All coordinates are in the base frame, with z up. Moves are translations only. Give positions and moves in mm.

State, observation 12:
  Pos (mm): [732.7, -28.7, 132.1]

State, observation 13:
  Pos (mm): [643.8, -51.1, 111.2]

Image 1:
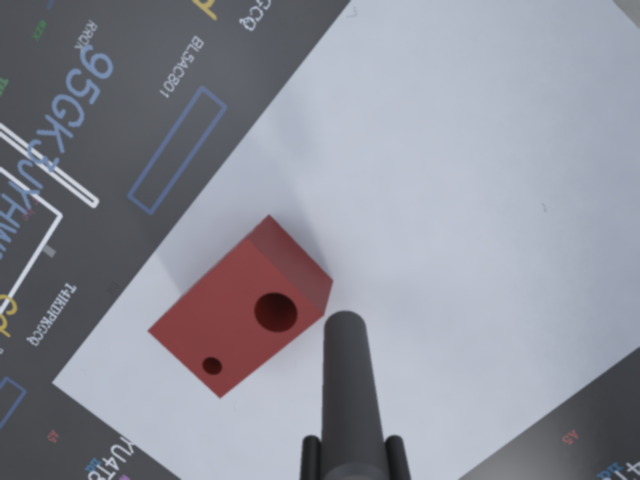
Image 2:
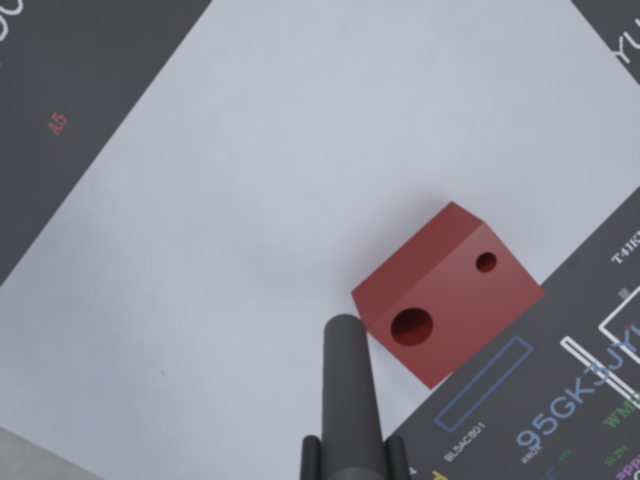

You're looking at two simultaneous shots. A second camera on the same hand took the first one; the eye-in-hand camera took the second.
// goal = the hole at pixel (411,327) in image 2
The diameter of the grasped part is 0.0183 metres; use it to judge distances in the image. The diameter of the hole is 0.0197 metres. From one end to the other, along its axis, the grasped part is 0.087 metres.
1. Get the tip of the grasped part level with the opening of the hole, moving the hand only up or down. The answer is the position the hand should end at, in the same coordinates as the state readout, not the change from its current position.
[643.8, -51.1, 106.6]
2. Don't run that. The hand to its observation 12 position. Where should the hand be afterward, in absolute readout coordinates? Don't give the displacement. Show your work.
Now at [643.8, -51.1, 111.2]
Move by [88.9, 22.4, 20.9]
x: 643.8 + 88.9 = 732.7
y: -51.1 + 22.4 = -28.7
z: 111.2 + 20.9 = 132.1
Answer: [732.7, -28.7, 132.1]
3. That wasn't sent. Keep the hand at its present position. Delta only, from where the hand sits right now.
[0.0, 0.0, 0.0]
